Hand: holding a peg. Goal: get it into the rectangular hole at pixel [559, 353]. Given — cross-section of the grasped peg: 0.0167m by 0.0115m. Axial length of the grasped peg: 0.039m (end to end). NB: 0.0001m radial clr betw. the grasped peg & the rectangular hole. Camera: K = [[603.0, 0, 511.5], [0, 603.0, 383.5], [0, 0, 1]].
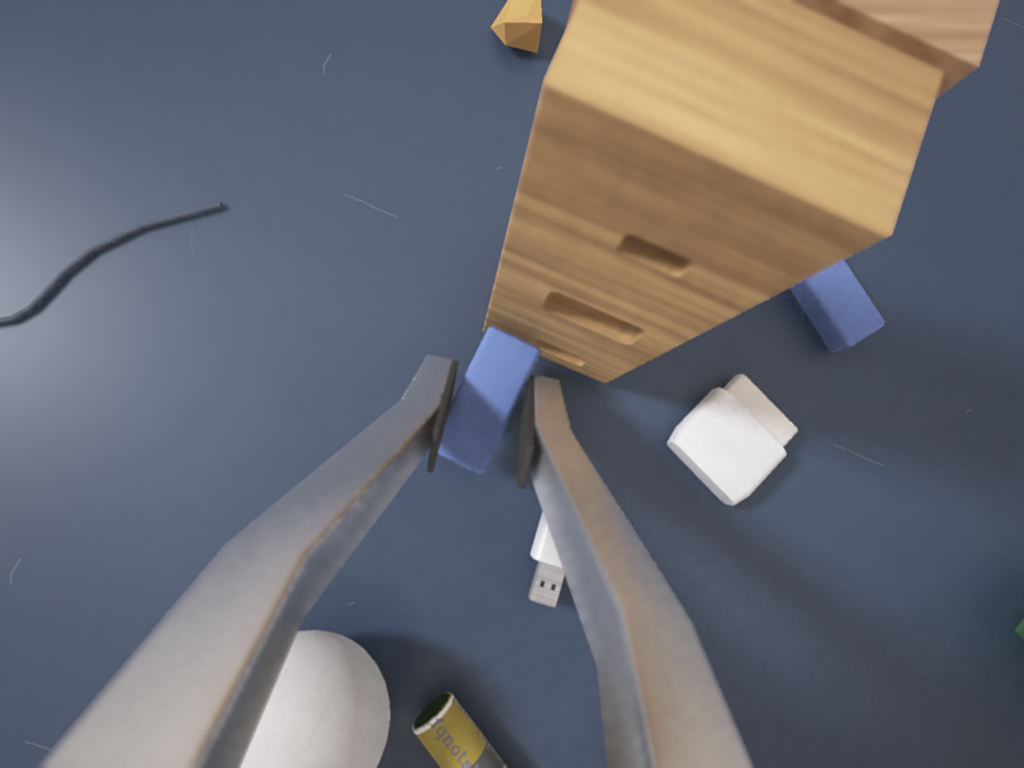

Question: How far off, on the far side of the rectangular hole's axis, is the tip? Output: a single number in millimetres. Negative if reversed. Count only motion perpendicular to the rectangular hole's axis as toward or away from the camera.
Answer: -7.2
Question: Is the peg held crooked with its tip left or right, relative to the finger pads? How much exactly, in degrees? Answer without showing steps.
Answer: Right, 15.1°
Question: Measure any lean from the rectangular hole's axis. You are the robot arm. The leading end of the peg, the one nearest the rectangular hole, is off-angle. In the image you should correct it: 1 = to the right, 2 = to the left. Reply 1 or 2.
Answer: 2
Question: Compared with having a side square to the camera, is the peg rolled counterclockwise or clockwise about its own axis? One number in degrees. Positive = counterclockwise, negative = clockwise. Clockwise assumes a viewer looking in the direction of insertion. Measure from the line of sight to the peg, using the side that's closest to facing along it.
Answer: 0.7
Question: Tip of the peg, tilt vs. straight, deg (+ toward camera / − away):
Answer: -1.8°
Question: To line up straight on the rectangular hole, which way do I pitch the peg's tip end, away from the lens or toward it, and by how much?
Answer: Toward the lens, 1.8°
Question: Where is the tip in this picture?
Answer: (514, 340)
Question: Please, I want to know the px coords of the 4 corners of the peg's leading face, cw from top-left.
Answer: (492, 325), (539, 348), (535, 355), (490, 333)
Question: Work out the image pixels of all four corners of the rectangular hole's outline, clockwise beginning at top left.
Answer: (536, 338), (588, 360), (580, 366), (531, 345)
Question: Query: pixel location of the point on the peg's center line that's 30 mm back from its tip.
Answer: (469, 433)
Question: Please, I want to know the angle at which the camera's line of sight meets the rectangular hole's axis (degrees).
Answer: 76.5°
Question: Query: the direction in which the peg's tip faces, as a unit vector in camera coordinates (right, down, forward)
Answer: [0.42, -0.89, 0.19]
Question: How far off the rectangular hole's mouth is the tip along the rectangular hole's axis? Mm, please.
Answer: 3.5 mm
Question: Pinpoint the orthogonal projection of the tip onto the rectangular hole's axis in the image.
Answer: (554, 363)
